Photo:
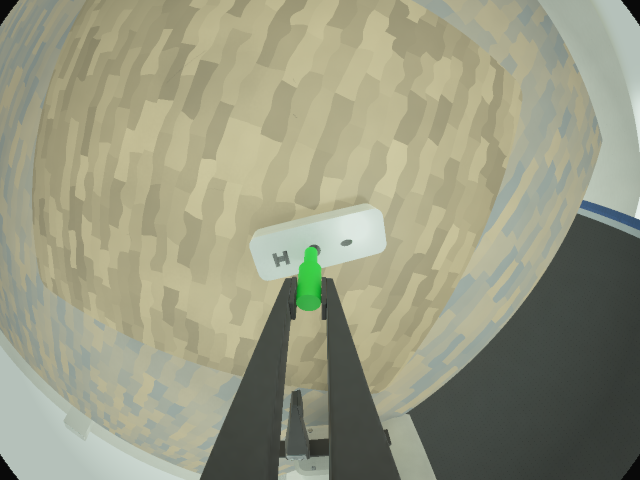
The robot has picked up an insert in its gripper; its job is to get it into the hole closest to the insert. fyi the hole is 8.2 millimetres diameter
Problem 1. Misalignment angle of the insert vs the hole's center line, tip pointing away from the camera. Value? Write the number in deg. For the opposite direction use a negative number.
-12
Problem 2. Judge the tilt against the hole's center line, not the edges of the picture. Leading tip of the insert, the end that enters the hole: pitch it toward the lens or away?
Away
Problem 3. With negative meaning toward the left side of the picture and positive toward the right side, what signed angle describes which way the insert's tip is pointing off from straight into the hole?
+9°
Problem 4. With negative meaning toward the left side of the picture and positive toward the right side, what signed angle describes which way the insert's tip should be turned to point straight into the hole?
-9°
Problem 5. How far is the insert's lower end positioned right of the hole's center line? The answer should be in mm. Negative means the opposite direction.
-1.8
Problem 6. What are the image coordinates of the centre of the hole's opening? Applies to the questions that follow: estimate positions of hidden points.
(313, 250)
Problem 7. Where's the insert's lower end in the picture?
(311, 251)
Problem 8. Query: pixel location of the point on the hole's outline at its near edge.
(312, 244)
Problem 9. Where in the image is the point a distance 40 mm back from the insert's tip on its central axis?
(308, 302)
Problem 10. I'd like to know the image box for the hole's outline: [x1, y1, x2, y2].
[307, 244, 320, 257]
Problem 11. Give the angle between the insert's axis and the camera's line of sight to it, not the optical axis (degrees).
35°
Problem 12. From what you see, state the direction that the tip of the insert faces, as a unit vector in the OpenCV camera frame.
[0.00, -0.54, 0.84]
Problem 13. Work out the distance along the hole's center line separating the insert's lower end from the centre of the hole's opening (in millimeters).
1.1 mm
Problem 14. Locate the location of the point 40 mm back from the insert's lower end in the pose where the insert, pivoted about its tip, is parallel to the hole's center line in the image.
(318, 285)
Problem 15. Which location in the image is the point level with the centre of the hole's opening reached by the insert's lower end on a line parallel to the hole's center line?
(310, 251)
